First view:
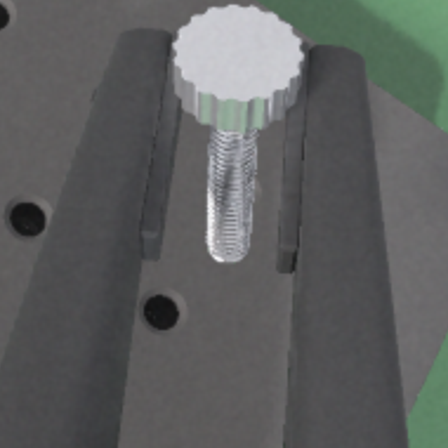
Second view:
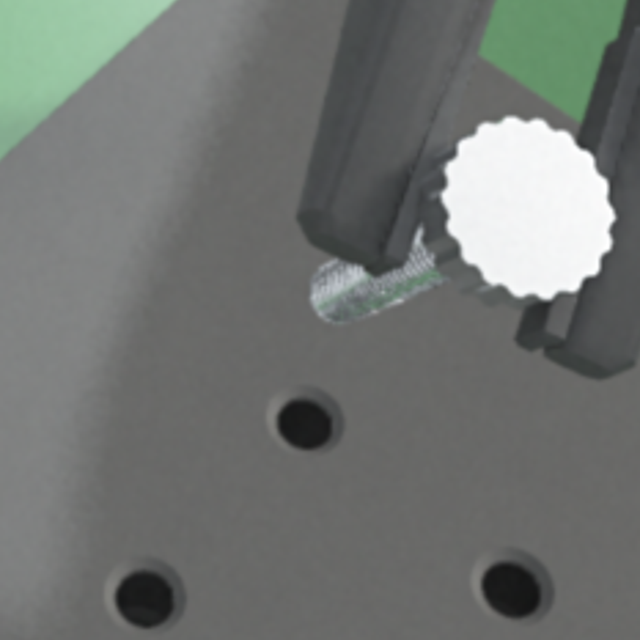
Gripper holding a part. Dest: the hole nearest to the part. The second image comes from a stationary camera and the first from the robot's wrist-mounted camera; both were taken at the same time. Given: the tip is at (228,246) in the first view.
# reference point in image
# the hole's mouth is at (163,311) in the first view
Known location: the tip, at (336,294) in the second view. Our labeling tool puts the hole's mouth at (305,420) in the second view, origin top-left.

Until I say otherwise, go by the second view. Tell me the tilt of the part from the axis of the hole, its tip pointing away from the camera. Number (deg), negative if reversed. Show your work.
Tip at (336,294)
30 mm back along its center line: (468,234)
If it were straight, that would be at (381,120)
The difference has a component of 70.4 px nearer to the camera
At about 9.87 px/mm, that's 70.4 / 9.87 = 7.1 mm
Its tail end leans asin(7.1 / 30) = 14° that way, so its tip points further from the camera
Answer: 14

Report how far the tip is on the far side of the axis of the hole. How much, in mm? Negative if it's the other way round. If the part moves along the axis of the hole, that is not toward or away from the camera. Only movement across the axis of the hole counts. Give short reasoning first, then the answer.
The second view: tip at (336,294), hole at (305,420)
The first view: tip at (228,246), hole at (163,311)
Let g be the gap along the axis, d the offset away from the second view's camera, and s the offset to the right in the second view
s ≈ -0.2 mm
In the second view it looks 12.3 mm out along the axis: 0.46 g + 0.89 d = 12.3
In the first view it looks 12.8 mm out along the axis: 0.33 g - 0.67 d - 0.66 s = 12.8
Solving: g = 32.4 mm, d = -2.9 mm
Answer: -2.9

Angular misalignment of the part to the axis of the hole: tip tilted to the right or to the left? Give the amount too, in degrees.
left, 18 degrees

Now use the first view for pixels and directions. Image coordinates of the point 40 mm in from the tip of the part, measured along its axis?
(237,58)

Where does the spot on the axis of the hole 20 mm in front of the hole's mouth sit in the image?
(198,285)

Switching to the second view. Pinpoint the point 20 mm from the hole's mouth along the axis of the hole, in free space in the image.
(328,331)

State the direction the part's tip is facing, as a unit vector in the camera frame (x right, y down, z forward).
[-0.21, 0.34, 0.92]

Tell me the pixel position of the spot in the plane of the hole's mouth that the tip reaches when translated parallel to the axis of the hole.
(297,443)

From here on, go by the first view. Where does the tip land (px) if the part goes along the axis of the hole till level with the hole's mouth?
(165,295)

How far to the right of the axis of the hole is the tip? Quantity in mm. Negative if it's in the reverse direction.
0.3
